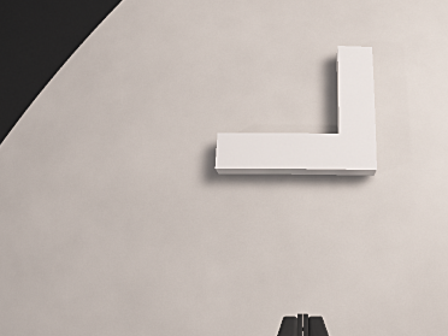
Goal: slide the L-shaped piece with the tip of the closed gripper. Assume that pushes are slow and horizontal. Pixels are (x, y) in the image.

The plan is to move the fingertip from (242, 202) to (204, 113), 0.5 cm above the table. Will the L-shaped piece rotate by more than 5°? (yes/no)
yes
